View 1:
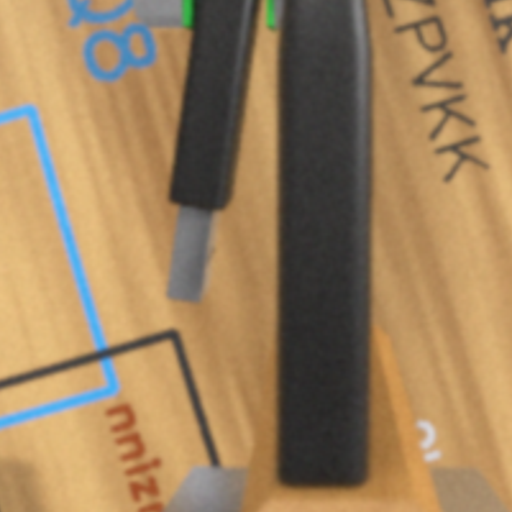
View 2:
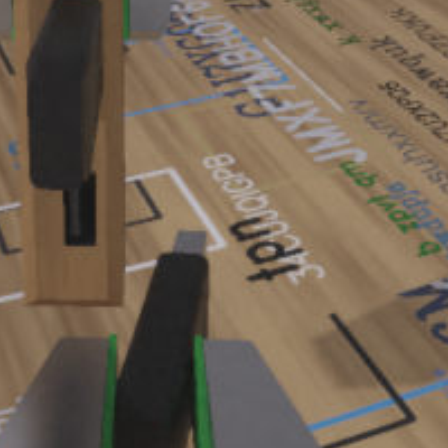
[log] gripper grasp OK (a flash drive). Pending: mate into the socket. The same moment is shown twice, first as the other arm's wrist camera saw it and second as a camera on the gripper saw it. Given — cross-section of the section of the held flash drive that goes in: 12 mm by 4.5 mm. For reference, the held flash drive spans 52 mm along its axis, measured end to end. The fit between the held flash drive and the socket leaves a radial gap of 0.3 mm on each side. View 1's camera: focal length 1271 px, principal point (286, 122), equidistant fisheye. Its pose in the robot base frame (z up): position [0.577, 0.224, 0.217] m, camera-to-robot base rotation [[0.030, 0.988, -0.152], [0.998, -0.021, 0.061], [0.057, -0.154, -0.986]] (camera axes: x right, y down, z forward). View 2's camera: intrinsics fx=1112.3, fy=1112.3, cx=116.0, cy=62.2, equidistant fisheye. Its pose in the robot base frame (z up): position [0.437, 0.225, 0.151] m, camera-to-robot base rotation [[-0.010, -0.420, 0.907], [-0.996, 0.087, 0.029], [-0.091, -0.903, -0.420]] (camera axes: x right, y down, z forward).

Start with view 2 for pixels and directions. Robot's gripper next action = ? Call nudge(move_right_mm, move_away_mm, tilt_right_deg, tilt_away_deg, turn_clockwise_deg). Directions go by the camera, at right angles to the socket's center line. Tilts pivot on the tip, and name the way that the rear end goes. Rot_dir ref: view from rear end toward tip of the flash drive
nudge(-17.3, -6.8, 8, -1, 0)

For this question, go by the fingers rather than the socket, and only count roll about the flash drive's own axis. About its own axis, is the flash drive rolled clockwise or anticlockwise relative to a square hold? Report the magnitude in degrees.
1° anticlockwise
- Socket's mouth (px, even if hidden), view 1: (320, 344)
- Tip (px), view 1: (187, 294)
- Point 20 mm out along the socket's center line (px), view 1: (321, 182)
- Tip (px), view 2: (192, 266)
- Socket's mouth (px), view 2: (79, 209)
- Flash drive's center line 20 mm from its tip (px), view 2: (176, 329)
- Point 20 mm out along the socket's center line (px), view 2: (71, 264)
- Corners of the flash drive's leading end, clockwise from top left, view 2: (177, 229), (207, 230), (206, 302), (176, 300)
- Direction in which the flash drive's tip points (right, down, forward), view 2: [0.17, -0.26, 0.95]
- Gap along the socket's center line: 4.9 mm
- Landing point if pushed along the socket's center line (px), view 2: (190, 252)
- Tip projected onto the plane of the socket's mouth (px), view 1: (187, 332)
